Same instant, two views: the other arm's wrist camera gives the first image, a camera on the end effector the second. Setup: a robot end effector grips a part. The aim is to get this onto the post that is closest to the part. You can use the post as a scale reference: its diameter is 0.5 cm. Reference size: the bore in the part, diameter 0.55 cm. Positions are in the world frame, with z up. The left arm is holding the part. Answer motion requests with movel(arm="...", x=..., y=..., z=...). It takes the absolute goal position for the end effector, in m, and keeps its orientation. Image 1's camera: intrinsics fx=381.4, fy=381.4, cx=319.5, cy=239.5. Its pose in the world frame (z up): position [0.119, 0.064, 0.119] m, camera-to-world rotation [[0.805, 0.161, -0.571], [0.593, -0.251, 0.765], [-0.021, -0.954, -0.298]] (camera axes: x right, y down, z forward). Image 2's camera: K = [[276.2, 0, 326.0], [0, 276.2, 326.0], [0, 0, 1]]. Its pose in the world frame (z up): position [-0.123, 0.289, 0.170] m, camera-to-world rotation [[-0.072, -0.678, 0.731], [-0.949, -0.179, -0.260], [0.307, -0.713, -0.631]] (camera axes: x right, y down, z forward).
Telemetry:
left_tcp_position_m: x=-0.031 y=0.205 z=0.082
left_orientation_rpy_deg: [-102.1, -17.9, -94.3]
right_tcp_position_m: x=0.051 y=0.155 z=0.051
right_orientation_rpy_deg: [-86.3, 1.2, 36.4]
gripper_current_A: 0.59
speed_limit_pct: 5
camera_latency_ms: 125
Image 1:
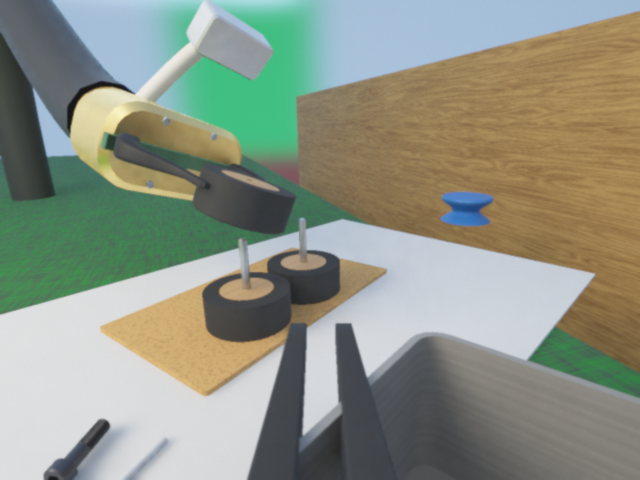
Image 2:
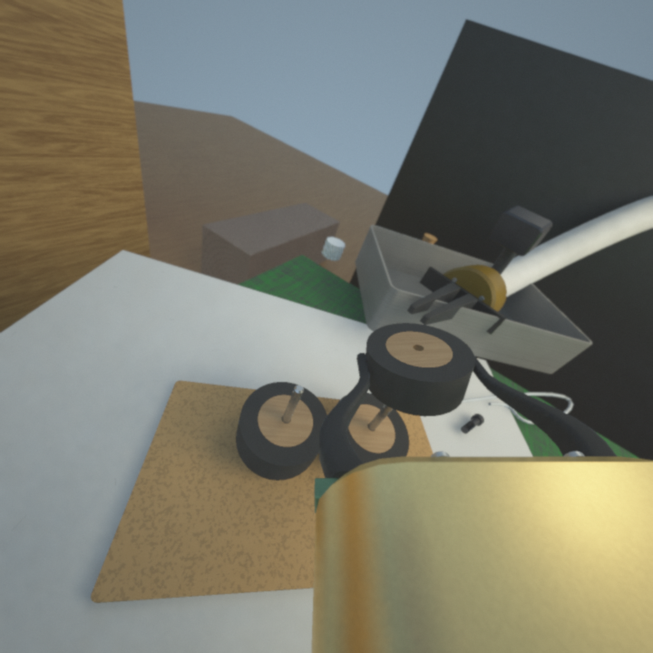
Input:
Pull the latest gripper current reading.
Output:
0.59 A
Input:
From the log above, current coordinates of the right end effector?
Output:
x=0.051 y=0.155 z=0.051
